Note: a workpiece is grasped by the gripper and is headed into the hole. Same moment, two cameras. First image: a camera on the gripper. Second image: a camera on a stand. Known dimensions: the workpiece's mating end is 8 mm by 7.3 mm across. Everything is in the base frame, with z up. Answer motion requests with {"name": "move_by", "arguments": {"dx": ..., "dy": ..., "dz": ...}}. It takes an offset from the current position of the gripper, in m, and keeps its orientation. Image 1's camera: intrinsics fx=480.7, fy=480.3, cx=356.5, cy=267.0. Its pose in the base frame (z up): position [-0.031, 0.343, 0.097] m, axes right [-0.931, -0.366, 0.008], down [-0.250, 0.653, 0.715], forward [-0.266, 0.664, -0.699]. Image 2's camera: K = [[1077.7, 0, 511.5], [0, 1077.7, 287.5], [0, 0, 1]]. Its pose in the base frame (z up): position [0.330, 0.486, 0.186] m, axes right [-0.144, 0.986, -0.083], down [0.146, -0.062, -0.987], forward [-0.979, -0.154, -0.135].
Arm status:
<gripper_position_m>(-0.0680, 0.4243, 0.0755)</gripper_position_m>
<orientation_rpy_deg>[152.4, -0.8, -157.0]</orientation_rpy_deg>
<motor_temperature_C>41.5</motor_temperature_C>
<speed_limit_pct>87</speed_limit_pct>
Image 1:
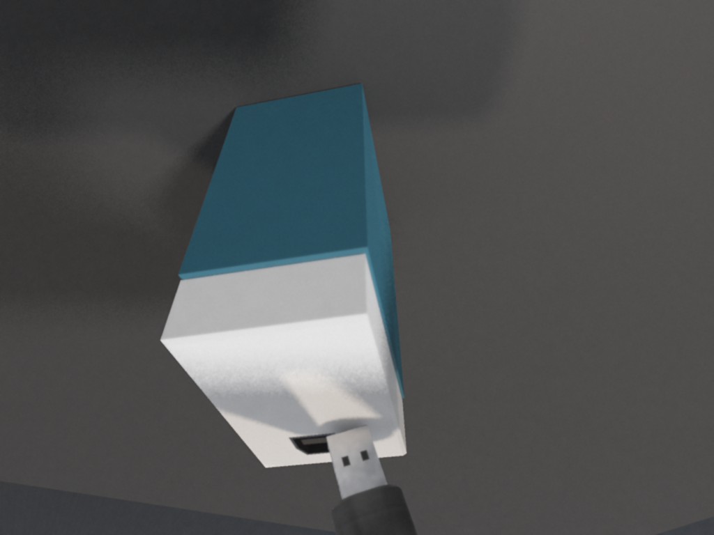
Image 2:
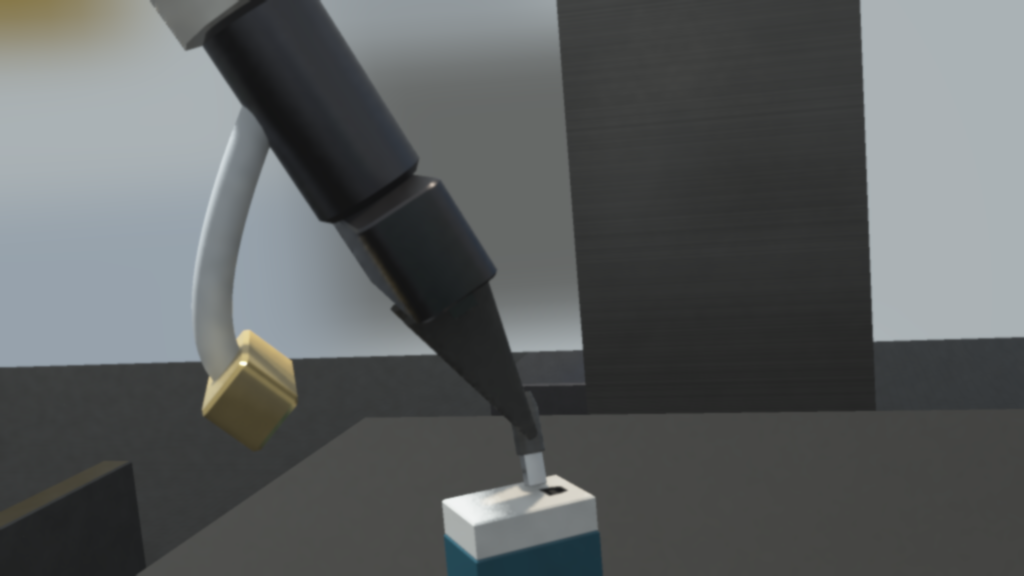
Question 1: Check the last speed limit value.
87%
